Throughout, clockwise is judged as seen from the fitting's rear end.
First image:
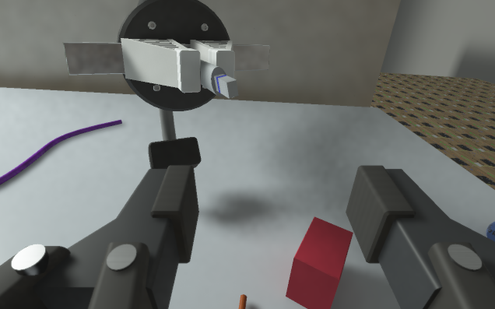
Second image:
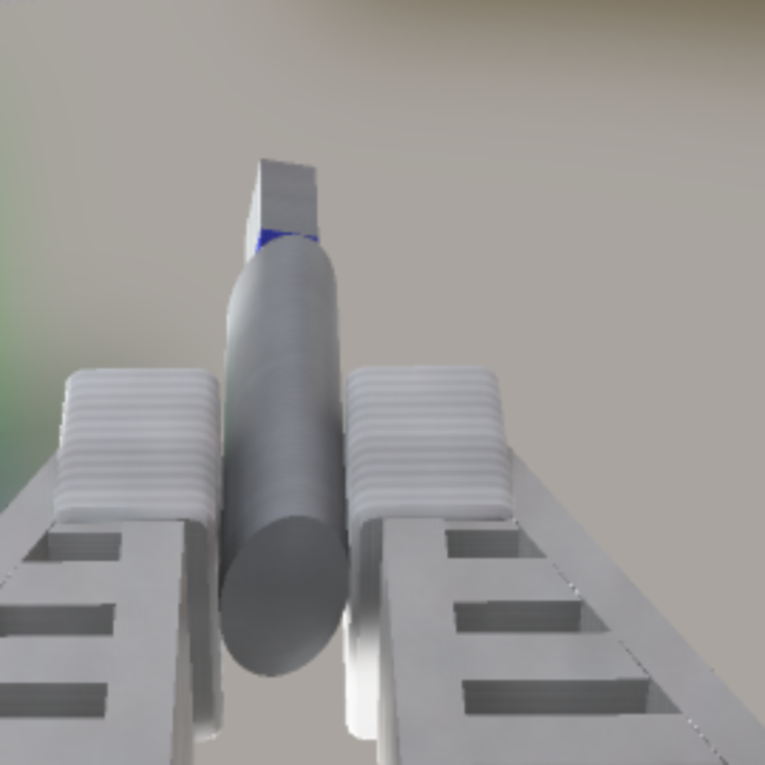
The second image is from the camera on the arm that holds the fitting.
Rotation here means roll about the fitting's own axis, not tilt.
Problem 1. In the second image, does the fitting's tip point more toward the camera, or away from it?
away
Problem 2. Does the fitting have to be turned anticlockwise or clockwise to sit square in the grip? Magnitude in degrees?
anticlockwise, 11 degrees
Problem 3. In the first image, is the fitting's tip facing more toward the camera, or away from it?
toward
